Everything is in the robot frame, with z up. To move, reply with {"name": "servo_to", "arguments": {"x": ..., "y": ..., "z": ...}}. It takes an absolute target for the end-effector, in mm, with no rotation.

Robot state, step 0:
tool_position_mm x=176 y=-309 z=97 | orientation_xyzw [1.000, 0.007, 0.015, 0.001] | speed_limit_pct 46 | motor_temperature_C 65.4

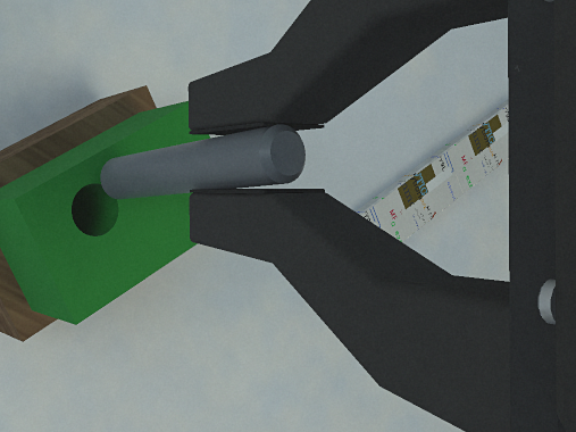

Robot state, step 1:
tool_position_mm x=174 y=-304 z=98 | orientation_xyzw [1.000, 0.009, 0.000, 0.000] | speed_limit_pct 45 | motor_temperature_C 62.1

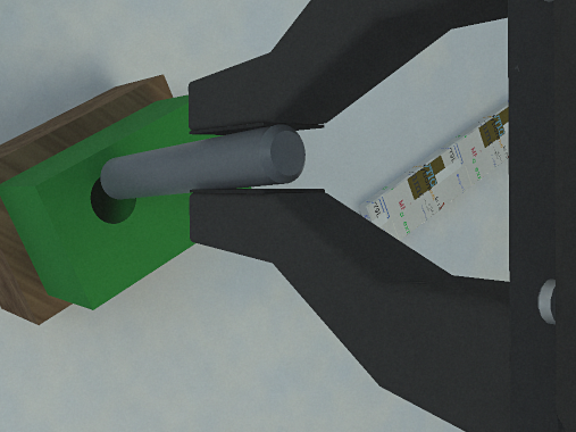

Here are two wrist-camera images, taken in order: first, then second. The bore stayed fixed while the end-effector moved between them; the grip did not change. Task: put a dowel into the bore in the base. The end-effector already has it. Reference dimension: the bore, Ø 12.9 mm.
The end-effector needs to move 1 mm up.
{"name": "servo_to", "arguments": {"x": 174, "y": -304, "z": 99}}

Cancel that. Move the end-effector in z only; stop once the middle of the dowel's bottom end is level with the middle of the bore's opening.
{"name": "servo_to", "arguments": {"x": 174, "y": -304, "z": 96}}

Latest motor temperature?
62.1 C

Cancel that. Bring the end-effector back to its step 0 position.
{"name": "servo_to", "arguments": {"x": 176, "y": -309, "z": 97}}
